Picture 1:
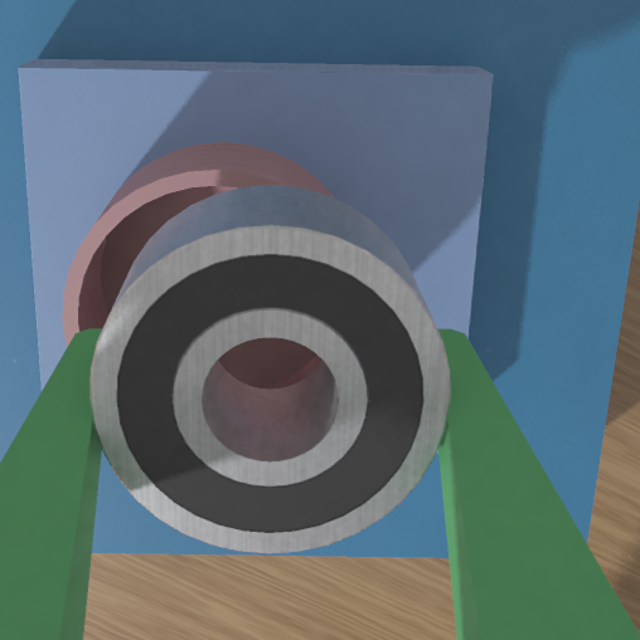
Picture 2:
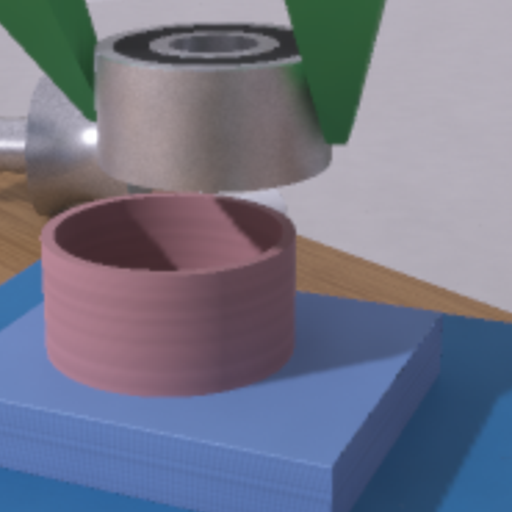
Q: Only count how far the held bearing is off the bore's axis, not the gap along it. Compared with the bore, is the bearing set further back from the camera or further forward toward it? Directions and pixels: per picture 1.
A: Further forward
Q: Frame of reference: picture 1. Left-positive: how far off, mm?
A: -8.2 mm
